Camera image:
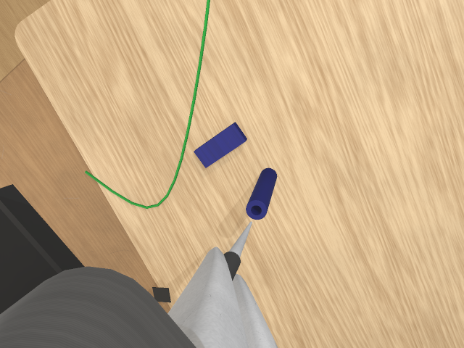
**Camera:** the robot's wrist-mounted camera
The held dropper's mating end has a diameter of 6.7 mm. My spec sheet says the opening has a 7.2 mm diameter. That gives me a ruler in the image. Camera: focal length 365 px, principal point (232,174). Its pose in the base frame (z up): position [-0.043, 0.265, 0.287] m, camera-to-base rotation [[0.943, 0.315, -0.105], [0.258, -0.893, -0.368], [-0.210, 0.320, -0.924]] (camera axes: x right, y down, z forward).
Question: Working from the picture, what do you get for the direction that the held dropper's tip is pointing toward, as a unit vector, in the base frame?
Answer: [0.05, -0.11, -0.99]
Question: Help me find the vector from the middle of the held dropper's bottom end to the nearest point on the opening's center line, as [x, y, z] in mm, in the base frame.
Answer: [0.4, -1.4, 0.0]
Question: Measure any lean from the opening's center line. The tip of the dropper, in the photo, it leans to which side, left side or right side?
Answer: right
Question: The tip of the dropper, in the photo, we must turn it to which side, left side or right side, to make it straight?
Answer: left
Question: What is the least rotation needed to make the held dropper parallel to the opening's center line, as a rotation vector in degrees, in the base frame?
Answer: [6, 3, 0]
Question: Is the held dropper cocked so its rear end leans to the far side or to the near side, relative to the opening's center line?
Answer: near side
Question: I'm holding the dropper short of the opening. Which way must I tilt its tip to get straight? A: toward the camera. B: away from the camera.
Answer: A
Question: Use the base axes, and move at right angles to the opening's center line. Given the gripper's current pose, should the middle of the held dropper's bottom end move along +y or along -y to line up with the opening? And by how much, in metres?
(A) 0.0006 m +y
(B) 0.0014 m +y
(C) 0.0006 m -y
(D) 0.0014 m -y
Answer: D
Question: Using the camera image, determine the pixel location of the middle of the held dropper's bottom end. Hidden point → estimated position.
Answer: (251,222)
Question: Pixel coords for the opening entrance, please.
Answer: (256,210)
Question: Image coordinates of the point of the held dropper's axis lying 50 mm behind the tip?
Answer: (232,257)
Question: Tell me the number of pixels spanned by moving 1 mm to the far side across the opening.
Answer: 1.4
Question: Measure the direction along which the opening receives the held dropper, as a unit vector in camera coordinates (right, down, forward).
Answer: [0.21, -0.32, 0.92]
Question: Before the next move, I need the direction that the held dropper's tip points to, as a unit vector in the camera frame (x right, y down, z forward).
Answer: [0.22, -0.20, 0.95]
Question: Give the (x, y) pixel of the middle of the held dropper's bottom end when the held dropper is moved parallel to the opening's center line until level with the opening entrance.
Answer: (256,208)
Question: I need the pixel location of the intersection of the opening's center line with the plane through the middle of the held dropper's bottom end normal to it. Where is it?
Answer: (251,224)
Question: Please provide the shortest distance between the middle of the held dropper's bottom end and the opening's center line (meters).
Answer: 0.0014 m
